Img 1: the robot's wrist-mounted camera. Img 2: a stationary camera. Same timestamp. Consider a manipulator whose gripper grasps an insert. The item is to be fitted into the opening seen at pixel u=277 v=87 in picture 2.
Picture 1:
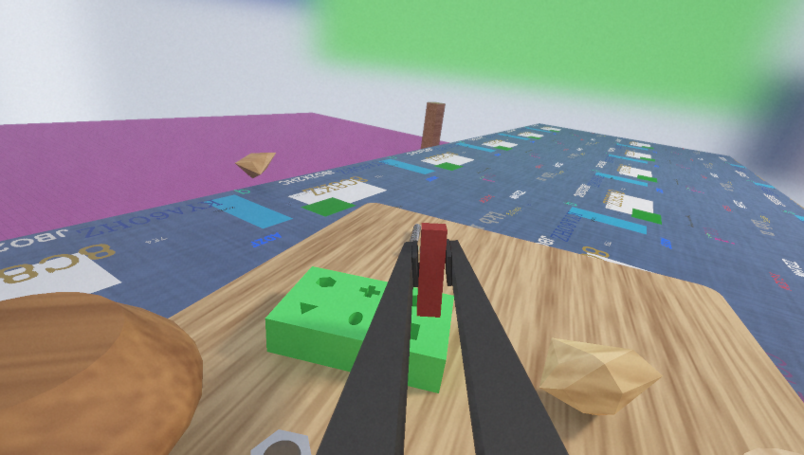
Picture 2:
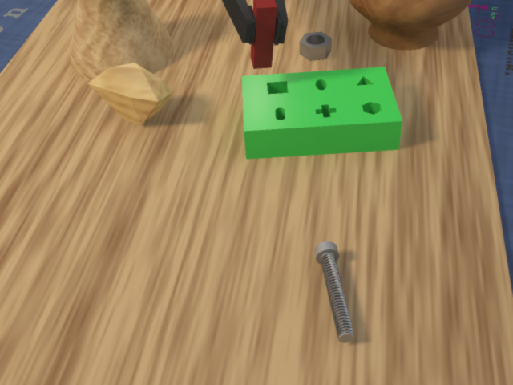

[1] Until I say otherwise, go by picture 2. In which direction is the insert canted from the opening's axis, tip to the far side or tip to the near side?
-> far side
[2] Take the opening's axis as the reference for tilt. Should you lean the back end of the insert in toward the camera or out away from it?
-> away
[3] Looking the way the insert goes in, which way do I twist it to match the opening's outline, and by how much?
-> Clockwise, 7.9°
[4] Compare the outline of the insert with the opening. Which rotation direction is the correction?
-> Clockwise
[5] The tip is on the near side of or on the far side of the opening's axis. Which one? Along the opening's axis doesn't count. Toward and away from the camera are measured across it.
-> far side
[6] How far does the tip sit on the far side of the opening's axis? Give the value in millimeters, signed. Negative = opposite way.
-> 2.6
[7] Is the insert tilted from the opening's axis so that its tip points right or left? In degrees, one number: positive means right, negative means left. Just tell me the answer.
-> -5.7
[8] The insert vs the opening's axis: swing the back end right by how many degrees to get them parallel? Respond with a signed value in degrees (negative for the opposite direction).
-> -5.7
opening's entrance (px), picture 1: x=406, y=329
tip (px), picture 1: x=428, y=310
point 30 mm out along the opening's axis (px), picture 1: x=416, y=264
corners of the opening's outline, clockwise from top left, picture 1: x=396, y=319, x=420, y=324, x=416, y=340, x=391, y=334
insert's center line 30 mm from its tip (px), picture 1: x=433, y=235
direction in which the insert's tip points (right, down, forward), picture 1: [-0.04, 0.95, 0.31]
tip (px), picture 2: x=261, y=62
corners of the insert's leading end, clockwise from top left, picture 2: x=250, y=57, x=268, y=56, x=271, y=67, x=253, y=69
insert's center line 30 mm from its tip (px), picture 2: x=264, y=8
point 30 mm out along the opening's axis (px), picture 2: x=275, y=32
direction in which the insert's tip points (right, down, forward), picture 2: [-0.05, 0.65, 0.76]
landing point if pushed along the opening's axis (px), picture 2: x=262, y=85
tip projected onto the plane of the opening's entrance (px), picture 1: x=423, y=338
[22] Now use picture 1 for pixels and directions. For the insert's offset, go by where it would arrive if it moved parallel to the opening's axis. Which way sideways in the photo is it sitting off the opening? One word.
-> right
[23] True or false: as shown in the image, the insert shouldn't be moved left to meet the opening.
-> False
